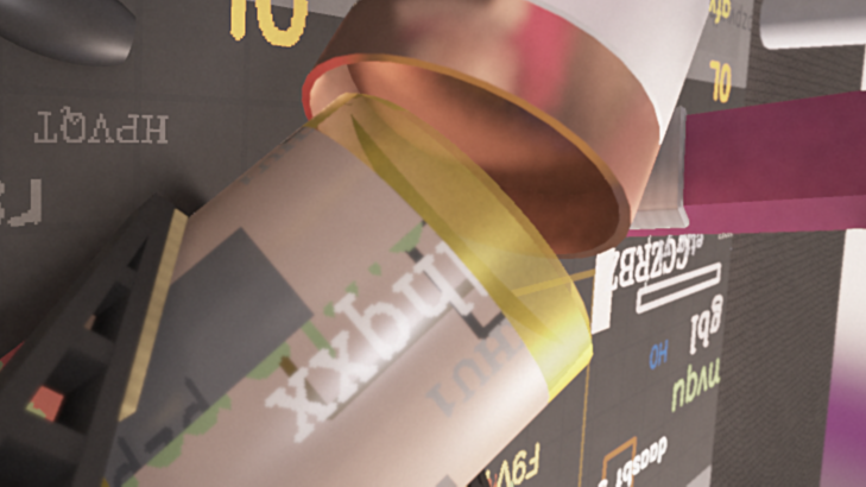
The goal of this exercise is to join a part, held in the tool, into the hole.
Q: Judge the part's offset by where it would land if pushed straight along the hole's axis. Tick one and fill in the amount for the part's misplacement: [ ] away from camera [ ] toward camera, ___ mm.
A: Toward camera, 5.2 mm

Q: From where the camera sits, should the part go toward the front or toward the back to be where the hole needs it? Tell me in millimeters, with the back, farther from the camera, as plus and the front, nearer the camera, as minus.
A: +5.2 mm

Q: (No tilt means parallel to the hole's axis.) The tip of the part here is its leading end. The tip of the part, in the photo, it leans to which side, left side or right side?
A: right

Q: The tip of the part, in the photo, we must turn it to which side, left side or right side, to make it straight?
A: left

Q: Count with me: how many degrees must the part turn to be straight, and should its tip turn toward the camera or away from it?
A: 5 degrees, away from the camera.
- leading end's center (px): (456, 221)
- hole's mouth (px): (449, 169)
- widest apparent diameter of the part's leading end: 334 px
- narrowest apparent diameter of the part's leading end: 88 px
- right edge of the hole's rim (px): (604, 242)
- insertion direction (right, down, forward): [0.47, -0.81, 0.34]
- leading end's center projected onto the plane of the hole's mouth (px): (480, 170)
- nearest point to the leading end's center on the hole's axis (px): (425, 218)
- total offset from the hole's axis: 7.1 mm
